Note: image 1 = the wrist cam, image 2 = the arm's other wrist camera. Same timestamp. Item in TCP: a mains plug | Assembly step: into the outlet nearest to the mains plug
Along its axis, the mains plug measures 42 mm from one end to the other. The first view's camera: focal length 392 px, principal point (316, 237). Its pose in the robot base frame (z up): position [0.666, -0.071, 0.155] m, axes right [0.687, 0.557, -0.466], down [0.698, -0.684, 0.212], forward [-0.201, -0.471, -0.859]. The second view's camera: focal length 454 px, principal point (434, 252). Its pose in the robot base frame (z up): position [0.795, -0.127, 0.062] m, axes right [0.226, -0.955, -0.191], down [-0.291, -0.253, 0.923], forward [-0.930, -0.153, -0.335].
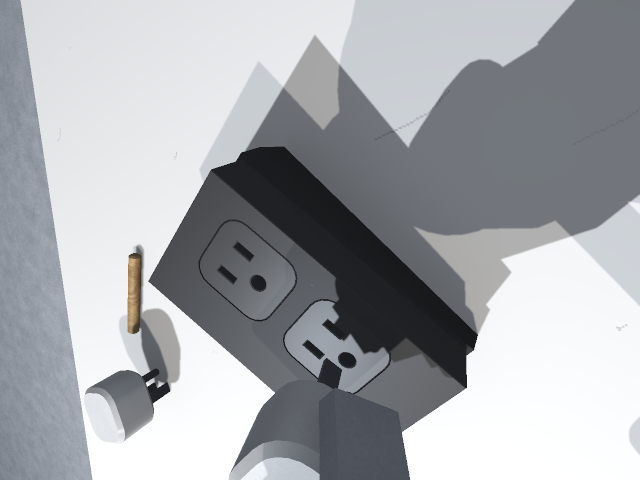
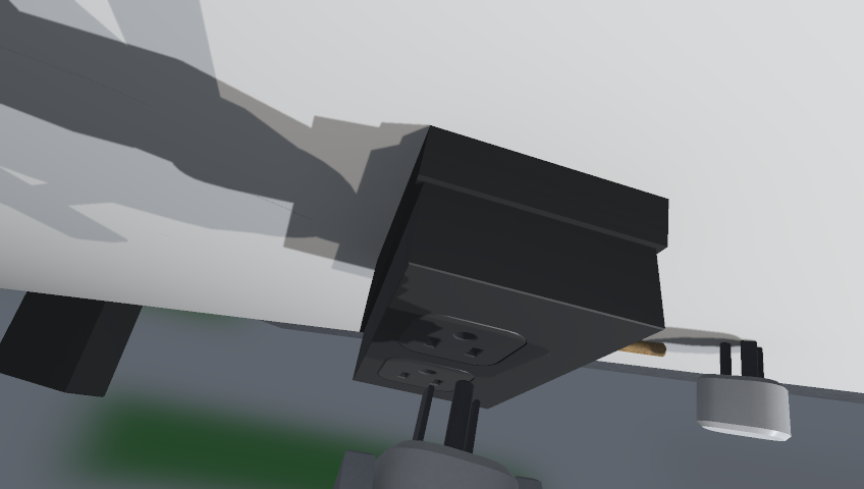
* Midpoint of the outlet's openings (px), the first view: (334, 349)
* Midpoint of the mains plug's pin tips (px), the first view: (333, 385)
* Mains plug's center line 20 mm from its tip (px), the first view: (321, 435)
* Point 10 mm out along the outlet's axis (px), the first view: (325, 367)
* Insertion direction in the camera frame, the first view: [0.33, -0.34, 0.88]
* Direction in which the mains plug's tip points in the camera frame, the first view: [0.21, -0.33, 0.92]
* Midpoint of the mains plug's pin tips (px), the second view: (457, 389)
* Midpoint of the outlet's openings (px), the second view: (458, 342)
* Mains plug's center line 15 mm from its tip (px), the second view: (446, 450)
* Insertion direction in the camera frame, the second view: [0.15, -0.85, 0.50]
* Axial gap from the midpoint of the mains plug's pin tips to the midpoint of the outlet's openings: 14.2 mm
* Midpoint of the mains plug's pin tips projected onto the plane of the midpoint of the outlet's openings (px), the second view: (463, 337)
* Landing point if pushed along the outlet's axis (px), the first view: (345, 358)
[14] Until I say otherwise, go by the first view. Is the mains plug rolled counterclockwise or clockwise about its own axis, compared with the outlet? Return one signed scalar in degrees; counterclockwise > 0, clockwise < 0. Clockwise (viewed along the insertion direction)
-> 0
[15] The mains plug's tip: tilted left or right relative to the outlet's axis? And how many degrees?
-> 7 deg left
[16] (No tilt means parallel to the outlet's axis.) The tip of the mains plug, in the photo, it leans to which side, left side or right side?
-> left
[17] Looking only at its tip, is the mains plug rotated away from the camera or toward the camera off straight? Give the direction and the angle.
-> Away from the camera, 3°
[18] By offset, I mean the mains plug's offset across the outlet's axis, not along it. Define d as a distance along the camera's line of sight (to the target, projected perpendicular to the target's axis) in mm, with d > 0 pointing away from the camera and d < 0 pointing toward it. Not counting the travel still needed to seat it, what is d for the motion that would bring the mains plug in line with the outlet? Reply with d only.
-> -1.4
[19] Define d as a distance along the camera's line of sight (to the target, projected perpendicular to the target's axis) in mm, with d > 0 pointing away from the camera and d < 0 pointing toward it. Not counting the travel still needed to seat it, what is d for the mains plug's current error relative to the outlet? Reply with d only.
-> 1.4
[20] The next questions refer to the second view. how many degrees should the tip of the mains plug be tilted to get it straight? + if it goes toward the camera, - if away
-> +6°
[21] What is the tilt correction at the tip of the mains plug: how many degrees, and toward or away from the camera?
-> 6° toward the camera
